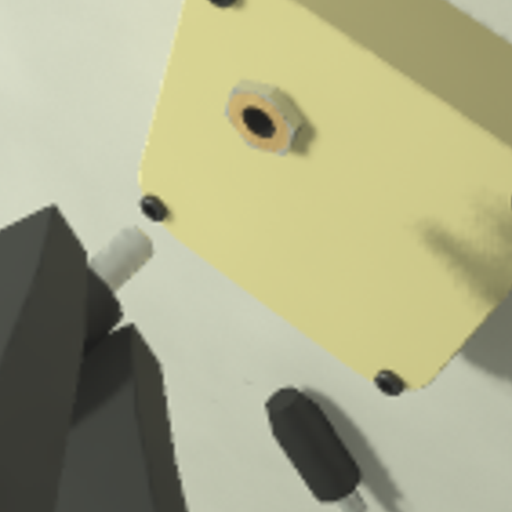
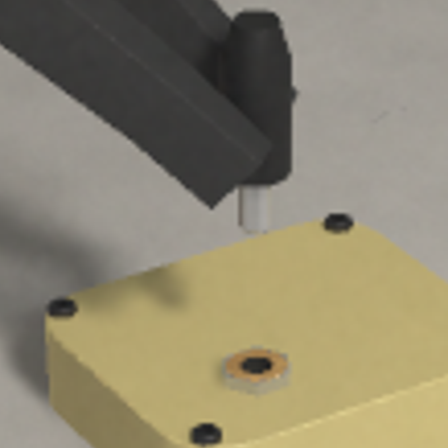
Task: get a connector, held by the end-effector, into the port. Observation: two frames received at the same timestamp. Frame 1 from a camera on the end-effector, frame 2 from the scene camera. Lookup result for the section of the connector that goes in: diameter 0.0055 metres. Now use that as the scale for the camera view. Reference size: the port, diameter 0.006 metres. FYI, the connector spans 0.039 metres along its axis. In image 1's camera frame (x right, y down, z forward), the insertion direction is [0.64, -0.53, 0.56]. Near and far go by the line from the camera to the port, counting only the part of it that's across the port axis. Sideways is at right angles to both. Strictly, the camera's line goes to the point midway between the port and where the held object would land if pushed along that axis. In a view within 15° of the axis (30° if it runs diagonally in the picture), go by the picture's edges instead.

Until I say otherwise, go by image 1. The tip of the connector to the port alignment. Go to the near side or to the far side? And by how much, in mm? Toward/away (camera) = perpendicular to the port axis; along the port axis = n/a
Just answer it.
0 mm
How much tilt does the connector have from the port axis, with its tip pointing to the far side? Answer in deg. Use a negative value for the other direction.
-1
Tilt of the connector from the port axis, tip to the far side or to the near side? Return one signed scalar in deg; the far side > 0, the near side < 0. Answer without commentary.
-1
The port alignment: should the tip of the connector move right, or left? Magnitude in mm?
right, 1 mm
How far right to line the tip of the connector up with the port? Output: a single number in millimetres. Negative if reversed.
1
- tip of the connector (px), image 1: [141, 238]
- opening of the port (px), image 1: [258, 122]
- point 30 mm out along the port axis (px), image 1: [132, 253]
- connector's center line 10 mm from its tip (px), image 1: [93, 285]
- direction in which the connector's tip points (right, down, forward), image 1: [0.66, -0.52, 0.54]
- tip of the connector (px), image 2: [255, 228]
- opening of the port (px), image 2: [256, 365]
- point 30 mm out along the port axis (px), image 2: [252, 212]
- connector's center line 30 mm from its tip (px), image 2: [255, 67]
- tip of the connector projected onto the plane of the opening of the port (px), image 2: [259, 366]
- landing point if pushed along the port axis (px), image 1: [255, 120]
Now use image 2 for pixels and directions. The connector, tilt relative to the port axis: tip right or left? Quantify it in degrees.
left, 2 degrees
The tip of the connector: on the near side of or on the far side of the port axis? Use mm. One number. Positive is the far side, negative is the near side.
0
